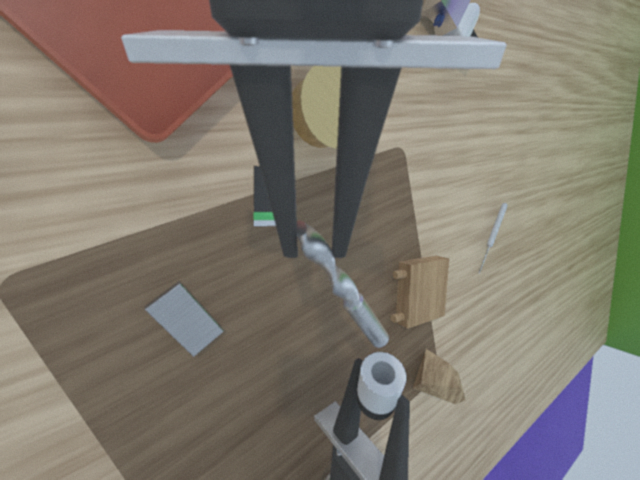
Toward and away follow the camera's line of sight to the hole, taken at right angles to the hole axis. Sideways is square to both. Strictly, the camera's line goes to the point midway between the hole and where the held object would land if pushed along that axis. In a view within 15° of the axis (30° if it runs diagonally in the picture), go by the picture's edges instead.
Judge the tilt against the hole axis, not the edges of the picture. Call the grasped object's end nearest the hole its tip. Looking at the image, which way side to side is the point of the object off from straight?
Right
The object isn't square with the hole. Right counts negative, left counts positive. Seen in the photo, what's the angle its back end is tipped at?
24°
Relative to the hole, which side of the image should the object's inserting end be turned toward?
Left
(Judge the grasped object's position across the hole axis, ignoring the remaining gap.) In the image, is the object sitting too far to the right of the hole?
No
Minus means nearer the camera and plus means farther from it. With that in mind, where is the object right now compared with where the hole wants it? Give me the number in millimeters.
+17.6 mm
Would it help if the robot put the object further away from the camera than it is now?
No
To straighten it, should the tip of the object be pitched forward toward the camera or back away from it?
The tip should be pitched forward toward the camera.
